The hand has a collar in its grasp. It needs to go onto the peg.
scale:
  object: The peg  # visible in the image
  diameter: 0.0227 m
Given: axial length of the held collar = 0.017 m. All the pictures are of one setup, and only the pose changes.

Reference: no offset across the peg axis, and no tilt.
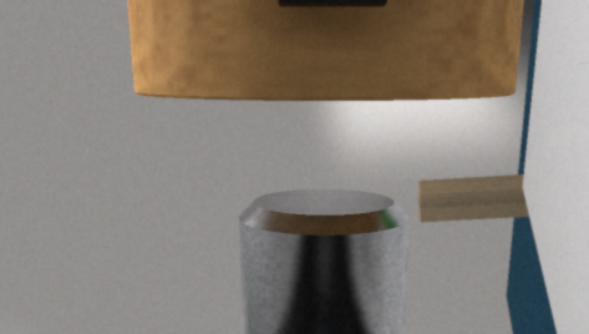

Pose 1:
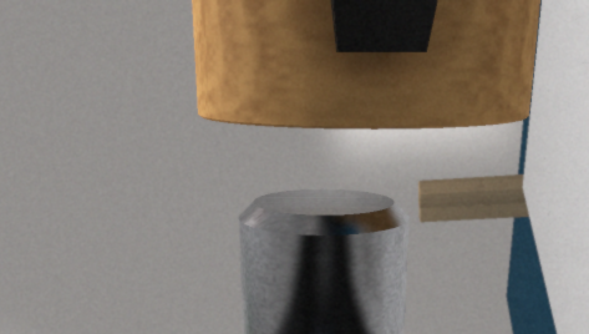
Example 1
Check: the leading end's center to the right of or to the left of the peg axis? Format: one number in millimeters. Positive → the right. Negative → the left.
+5.0
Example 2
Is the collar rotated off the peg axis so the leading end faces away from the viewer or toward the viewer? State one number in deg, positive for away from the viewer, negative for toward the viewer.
+0.6
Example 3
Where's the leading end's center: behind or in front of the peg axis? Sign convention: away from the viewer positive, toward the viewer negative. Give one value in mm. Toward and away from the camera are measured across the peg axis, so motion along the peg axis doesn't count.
+12.6
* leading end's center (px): (361, 113)
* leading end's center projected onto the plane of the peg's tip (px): (359, 185)
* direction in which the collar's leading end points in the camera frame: [0.00, 0.94, 0.33]

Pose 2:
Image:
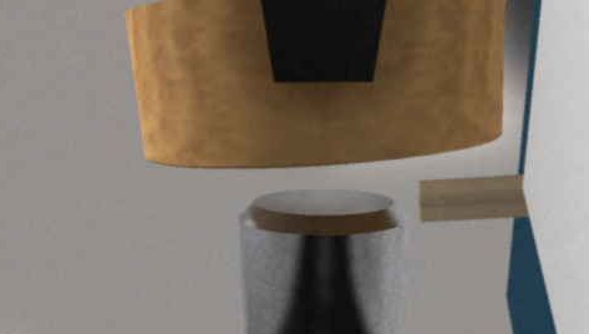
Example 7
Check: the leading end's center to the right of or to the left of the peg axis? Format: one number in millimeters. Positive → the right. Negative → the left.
-0.2
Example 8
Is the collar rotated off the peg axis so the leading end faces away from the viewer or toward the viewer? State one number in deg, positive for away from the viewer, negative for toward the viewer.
+0.1
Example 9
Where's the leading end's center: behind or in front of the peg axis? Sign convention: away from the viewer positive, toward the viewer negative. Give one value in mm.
+3.4
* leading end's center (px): (322, 142)
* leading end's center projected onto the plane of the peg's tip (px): (322, 196)
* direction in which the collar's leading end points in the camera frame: [0.07, 0.95, 0.32]

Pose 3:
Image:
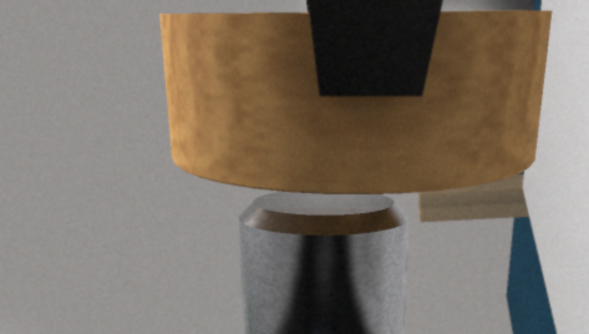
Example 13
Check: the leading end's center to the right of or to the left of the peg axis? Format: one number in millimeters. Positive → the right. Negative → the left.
+3.6
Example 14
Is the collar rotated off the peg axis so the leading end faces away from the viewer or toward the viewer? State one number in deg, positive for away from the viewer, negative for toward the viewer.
+4.0
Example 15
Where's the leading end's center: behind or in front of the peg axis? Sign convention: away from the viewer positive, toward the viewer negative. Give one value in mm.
+2.1
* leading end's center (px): (351, 152)
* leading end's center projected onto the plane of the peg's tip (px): (350, 198)
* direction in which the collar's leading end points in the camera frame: [0.01, 0.92, 0.38]

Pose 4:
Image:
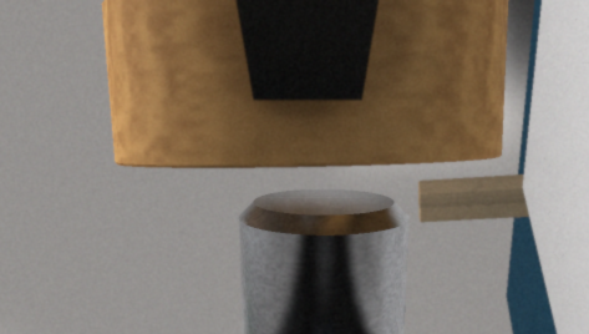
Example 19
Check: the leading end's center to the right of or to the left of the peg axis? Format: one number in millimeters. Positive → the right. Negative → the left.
-2.0
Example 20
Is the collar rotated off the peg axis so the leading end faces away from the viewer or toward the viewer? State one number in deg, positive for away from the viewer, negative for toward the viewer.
-5.3
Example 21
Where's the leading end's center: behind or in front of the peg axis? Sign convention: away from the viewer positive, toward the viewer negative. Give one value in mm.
-3.9
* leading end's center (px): (308, 158)
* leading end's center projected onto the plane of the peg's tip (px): (308, 206)
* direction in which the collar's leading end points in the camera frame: [0.02, 0.97, 0.23]

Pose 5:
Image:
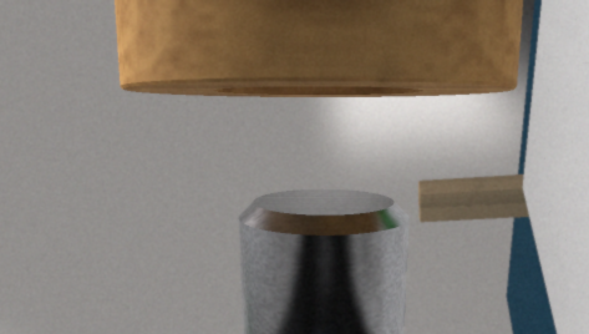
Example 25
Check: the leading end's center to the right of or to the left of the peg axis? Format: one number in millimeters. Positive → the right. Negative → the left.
-0.8
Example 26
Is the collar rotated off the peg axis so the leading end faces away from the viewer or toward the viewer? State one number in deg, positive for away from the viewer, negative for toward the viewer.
-4.1
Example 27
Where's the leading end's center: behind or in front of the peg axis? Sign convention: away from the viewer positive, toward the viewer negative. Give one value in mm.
-3.3
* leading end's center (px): (318, 91)
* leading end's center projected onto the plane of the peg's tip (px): (317, 205)
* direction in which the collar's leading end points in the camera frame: [0.00, 0.97, 0.25]

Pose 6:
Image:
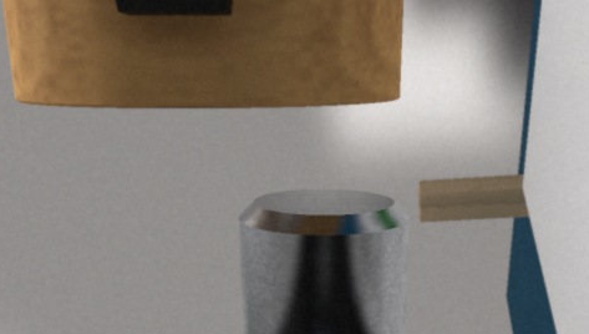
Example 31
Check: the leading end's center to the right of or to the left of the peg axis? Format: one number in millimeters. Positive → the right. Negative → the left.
-13.9
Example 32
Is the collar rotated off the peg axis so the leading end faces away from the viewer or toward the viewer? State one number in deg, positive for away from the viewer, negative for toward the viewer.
0.0
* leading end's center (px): (214, 98)
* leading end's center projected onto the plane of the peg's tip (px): (218, 200)
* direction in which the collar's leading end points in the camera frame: [0.00, 0.95, 0.32]

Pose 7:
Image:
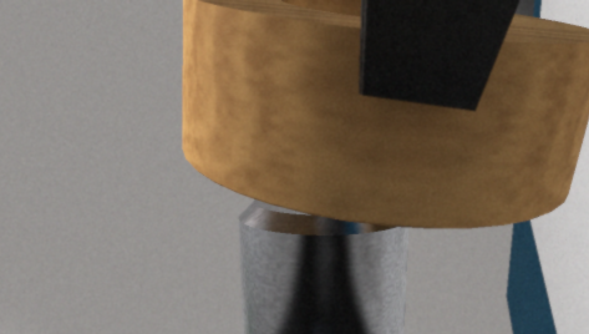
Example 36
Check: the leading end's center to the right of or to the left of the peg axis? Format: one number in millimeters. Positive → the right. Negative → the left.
+6.3
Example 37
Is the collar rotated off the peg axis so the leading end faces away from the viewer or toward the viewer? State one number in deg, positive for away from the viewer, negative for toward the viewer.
+8.3
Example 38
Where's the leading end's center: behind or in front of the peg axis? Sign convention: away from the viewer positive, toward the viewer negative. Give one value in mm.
-4.0
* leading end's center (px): (373, 159)
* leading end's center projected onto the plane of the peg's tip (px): (372, 207)
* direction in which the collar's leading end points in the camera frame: [-0.09, 0.89, 0.45]
